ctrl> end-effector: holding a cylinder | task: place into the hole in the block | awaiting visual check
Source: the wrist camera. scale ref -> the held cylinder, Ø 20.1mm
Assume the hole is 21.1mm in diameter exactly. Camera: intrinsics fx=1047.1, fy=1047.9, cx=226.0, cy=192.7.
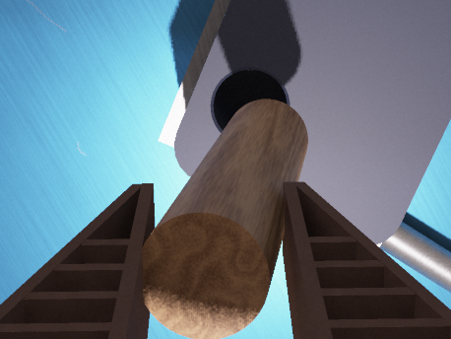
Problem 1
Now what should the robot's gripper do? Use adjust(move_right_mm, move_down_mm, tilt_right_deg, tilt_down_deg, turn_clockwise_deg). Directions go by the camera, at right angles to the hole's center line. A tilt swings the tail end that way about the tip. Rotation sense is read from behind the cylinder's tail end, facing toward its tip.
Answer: adjust(-4.5, -0.6, 6, 0, 0)
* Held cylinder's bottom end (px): [266, 139]
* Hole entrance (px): [250, 106]
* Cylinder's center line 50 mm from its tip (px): [243, 190]
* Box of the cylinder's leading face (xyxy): [226, 99, 308, 179]
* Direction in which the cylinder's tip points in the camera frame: [0.13, -0.25, 0.96]
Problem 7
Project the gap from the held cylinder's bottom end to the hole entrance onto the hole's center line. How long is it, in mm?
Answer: Unclear when looking along the axis: probably 23 to 53 mm. A side view would settle it.
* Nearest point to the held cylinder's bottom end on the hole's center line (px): [248, 137]
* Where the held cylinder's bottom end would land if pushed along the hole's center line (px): [265, 109]
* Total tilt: 6°
